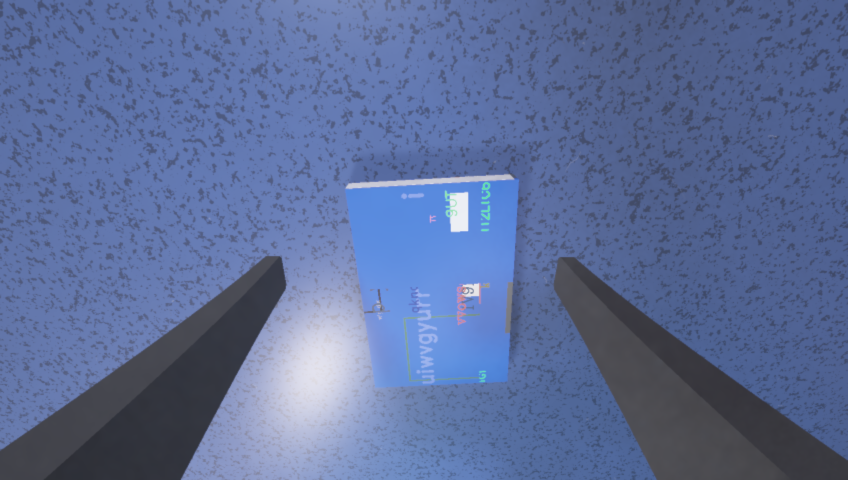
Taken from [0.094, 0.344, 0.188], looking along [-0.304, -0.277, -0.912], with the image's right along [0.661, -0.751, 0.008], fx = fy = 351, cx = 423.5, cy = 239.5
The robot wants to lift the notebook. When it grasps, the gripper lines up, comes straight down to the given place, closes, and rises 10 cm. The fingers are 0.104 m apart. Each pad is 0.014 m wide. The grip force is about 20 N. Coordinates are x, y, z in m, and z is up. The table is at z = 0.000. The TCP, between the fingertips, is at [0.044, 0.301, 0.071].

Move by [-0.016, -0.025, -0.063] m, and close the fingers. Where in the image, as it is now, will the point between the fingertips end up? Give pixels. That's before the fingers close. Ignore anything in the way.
[435, 261]

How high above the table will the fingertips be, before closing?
0.008 m

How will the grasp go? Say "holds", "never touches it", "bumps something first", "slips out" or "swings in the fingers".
holds

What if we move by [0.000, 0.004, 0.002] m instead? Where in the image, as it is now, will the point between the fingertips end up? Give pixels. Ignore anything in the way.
[412, 267]

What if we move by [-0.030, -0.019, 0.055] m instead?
[400, 476]

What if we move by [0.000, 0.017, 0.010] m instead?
[383, 257]

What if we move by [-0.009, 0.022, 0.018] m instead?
[352, 278]
